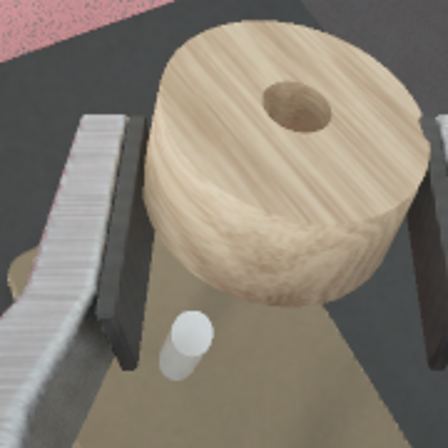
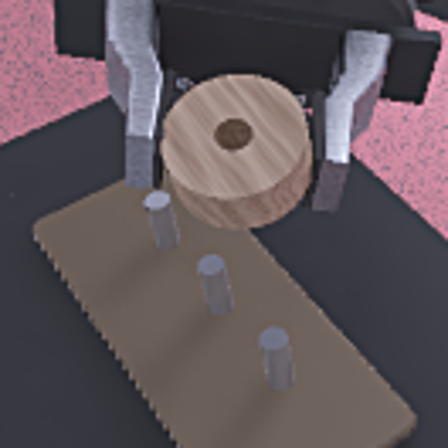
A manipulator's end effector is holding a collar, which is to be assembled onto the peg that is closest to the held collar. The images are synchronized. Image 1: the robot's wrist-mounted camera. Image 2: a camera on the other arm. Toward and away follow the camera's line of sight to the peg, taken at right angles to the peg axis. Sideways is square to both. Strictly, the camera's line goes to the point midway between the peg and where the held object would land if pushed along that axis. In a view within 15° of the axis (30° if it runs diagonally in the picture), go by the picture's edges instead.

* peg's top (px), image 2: (273, 338)
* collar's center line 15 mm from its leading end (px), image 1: (295, 110)
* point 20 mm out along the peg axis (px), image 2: (265, 296)
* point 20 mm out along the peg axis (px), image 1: (208, 303)
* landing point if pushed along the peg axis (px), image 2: (275, 339)
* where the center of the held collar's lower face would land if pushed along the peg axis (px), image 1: (190, 330)
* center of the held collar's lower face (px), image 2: (243, 168)
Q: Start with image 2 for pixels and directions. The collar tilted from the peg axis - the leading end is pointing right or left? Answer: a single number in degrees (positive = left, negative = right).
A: -2.8
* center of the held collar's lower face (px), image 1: (269, 187)
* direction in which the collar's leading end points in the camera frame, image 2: [0.05, 0.46, 0.88]
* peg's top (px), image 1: (192, 333)
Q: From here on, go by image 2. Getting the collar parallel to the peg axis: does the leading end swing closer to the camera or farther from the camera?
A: closer
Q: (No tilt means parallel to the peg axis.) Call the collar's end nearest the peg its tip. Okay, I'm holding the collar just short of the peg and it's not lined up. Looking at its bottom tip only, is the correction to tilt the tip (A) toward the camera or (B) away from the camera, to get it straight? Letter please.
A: A
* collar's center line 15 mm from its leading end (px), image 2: (234, 136)
